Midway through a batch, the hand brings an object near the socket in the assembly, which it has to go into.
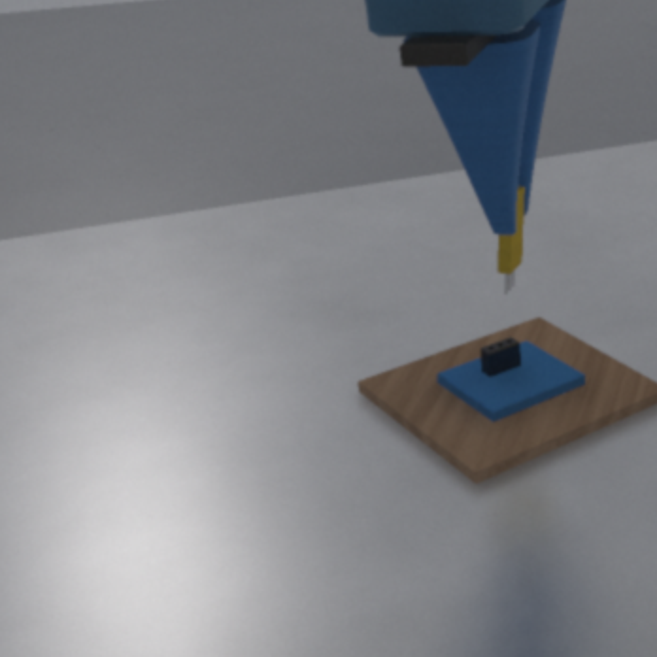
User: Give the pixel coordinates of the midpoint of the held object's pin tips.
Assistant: (509, 289)
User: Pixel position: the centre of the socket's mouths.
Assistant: (500, 344)
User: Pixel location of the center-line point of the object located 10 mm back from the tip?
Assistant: (510, 260)
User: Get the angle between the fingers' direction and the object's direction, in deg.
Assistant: 8
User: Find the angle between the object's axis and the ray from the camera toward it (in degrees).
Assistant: 68
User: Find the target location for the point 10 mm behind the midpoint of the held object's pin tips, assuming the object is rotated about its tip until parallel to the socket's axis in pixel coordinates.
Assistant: (508, 261)
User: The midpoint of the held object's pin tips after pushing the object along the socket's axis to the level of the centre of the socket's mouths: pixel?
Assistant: (511, 337)
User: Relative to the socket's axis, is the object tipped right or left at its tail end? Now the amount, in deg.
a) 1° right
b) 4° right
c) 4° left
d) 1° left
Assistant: b
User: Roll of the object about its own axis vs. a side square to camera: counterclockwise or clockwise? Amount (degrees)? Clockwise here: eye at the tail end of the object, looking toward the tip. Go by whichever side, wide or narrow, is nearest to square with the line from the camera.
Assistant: Can't tell exactly from this view: probably between 44° clockwise and 9° clockwise. A closer look or another angle would help.
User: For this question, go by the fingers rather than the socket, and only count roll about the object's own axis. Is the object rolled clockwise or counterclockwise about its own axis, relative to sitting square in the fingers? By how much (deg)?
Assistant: Unclear from this view: somewhere between 20° clockwise and 14° counterclockwise. I'd look again from closer, or from another side.
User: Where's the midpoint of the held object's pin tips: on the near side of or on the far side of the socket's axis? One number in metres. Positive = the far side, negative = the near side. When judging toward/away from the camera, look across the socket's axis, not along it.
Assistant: +0.0050
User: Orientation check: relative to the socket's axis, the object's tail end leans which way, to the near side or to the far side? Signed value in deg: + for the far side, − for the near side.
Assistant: +2
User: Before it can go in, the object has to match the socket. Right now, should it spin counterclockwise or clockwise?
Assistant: clockwise
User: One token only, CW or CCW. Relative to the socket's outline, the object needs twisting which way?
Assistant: CW
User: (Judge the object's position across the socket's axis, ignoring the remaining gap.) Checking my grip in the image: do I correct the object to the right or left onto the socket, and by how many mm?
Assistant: Left, 3.6 mm
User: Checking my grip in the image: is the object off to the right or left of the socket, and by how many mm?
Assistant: Right, 3.6 mm
